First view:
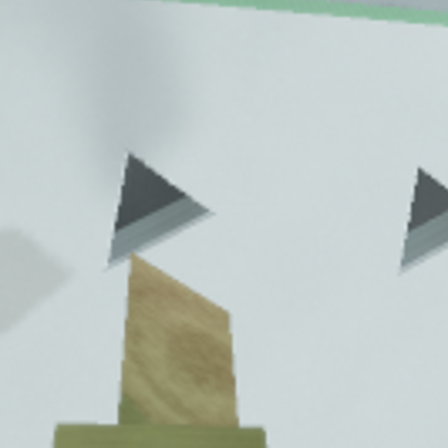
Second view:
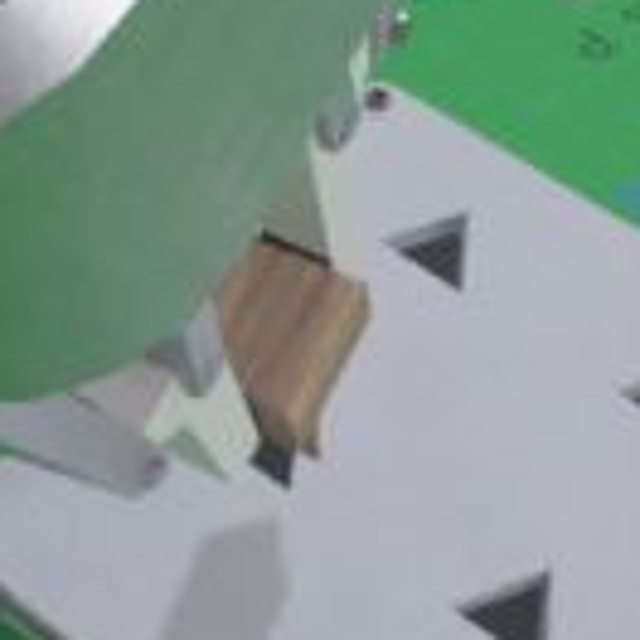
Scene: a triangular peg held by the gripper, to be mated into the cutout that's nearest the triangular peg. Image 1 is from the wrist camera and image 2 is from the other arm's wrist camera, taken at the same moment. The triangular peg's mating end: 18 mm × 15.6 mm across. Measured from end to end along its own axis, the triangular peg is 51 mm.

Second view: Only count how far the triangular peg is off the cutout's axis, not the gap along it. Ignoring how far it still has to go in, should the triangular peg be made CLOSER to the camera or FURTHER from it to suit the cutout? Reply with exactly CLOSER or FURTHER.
FURTHER
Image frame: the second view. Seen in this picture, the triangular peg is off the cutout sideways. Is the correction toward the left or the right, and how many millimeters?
Toward the left, 4 mm
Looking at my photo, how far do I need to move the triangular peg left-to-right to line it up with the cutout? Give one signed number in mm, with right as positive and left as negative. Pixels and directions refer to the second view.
-4 mm
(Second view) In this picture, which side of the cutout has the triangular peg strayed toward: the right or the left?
It has strayed toward the right.
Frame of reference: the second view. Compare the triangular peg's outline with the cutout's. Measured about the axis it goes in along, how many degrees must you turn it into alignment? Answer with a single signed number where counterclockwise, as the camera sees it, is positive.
-9 degrees
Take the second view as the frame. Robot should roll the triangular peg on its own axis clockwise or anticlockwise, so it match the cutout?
clockwise
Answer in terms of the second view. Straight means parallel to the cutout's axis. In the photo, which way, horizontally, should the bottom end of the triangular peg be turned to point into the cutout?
Left
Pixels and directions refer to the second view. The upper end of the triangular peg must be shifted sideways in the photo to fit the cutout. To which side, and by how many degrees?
Right, 8°
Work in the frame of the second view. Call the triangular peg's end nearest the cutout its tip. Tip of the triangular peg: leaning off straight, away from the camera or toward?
Away
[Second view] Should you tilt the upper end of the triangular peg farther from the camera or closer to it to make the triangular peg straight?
farther
